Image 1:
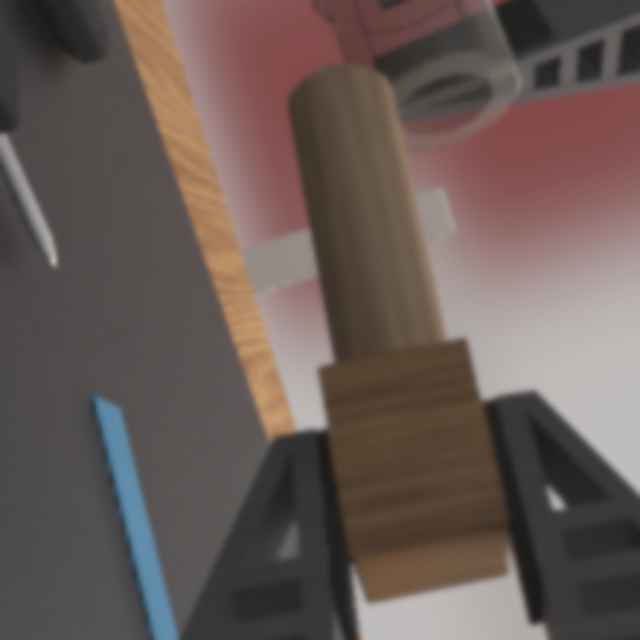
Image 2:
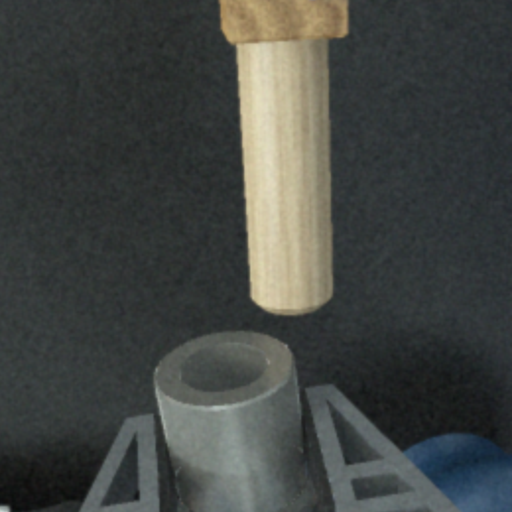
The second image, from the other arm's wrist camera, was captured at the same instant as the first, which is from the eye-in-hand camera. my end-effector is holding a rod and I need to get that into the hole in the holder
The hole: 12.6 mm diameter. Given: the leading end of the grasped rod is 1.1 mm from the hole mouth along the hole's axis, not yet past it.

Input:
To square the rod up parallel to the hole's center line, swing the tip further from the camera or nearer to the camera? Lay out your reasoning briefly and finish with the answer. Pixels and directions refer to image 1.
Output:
If it were straight, the rod would be seen about 57° from end-on
It's seen about 52° from end-on
Its rear end leans 57 - 52 = 5° nearer to the camera, so its tip points further from the camera
So: Nearer

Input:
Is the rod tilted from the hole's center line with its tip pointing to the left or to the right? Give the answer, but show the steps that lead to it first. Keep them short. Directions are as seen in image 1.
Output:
Tip at [337, 90]
50 mm back along its center line: [418, 483]
If it were straight, that would be at [474, 481]
The difference has a component of 51.4 px to the left
At about 9.81 px/mm, that's 51.4 / 9.81 = 5.2 mm
Its rear end leans asin(5.2 / 50) = 6° that way, so its tip points to the right
So: Right

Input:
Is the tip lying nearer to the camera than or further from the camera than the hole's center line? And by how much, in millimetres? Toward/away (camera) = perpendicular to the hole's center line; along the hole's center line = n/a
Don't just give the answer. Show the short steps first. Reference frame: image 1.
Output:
Image 1: tip at [337, 90], hole at [445, 105]
Image 2: tip at [292, 303], hole at [223, 366]
Let g be the gap along the axis, d the offset away from image 1's camera, and s the offset to the right in image 1
s ≈ -11.5 mm
In image 1 it looks -6.1 mm out along the axis: 0.85 g + 0.52 d + 0.02 s = -6.1
In image 2 it looks 11.8 mm across the axis (right is positive): -0.99 d + 0.11 s = 11.8
Solving: g = 1.2 mm, d = -13.2 mm
So: Nearer, 13.2 mm

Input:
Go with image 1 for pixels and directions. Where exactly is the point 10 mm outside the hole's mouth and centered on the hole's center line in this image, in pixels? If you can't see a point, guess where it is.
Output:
[470, 172]

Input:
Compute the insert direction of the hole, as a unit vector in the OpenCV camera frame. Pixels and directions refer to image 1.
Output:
[-0.31, -0.88, 0.35]

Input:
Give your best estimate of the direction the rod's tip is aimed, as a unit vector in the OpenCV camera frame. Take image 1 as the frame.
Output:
[-0.20, -0.88, 0.43]

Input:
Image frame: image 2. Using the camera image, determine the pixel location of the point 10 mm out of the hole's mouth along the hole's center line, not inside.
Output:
[213, 304]

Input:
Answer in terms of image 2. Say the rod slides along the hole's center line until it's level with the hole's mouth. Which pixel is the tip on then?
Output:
[293, 309]

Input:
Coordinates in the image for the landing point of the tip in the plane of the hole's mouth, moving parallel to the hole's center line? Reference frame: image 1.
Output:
[335, 82]

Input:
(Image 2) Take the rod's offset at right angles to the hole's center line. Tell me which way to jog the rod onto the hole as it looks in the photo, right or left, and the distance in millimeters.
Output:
Left, 11.1 millimeters
